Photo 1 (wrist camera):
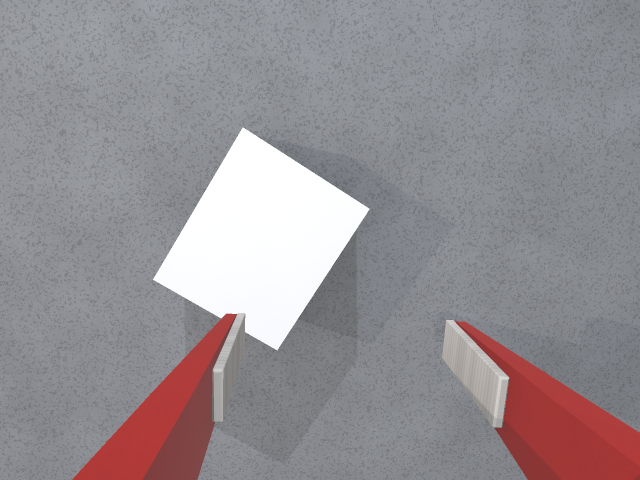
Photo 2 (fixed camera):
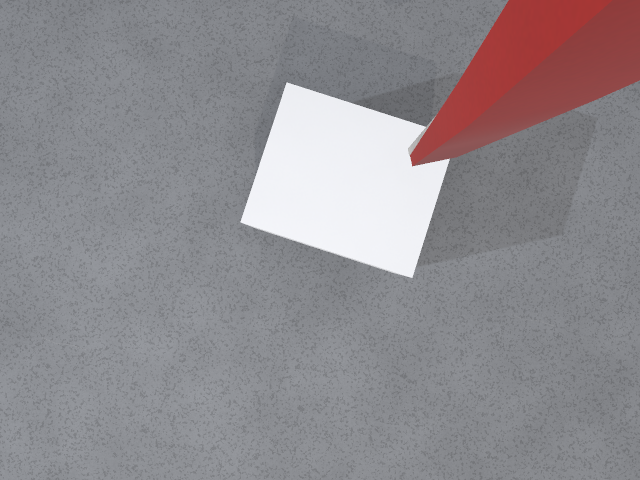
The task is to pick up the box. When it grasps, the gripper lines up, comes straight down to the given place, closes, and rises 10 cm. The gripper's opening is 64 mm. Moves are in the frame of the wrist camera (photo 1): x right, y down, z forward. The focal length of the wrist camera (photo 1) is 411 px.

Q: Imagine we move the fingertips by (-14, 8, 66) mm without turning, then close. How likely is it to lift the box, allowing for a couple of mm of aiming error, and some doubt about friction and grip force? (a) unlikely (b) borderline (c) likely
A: a
